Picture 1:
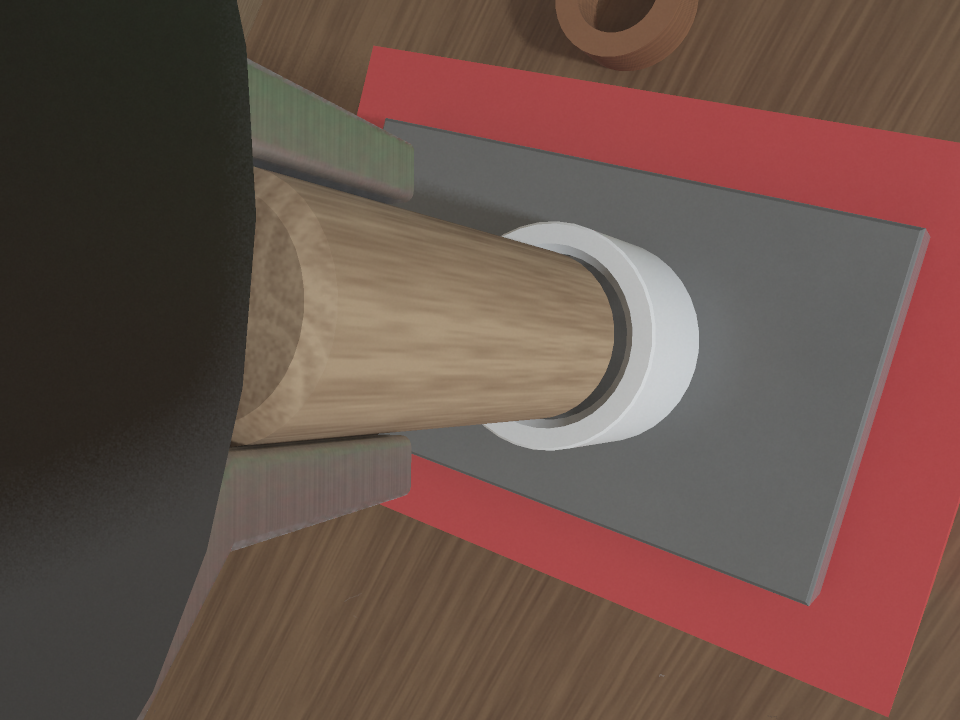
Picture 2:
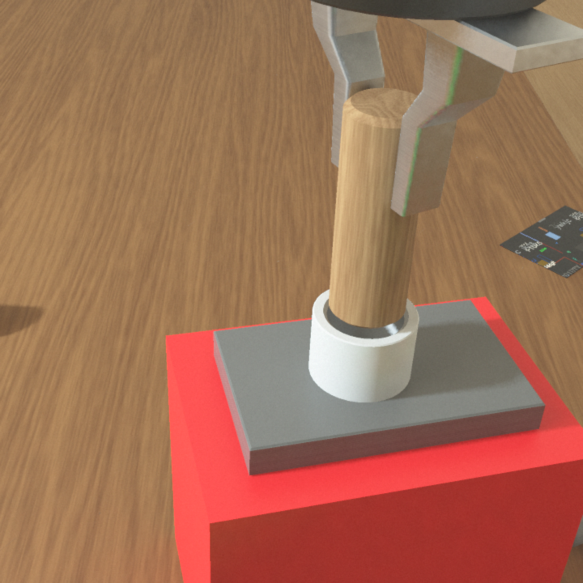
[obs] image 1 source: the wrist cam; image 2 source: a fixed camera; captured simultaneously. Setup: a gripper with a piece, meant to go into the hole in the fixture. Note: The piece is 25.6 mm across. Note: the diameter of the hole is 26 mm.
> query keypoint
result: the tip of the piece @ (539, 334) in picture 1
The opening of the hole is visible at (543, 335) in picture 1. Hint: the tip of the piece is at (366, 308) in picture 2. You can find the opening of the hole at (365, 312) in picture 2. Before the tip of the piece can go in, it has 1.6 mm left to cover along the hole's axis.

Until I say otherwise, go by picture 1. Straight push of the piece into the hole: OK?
Yes. It's lined up and straight, so push it straight in.
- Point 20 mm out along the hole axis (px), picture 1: (484, 330)
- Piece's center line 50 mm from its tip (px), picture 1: (354, 317)
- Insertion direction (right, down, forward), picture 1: [0.46, 0.01, 0.89]
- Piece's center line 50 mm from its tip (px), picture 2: (380, 174)
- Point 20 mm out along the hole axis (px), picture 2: (371, 262)
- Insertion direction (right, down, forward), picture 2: [-0.04, 0.82, 0.57]
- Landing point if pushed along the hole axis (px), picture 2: (366, 312)
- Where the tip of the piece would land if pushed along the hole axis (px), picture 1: (543, 335)
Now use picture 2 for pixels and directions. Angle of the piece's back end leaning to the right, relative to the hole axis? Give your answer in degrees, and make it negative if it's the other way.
0
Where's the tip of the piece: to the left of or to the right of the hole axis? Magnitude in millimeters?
0 mm
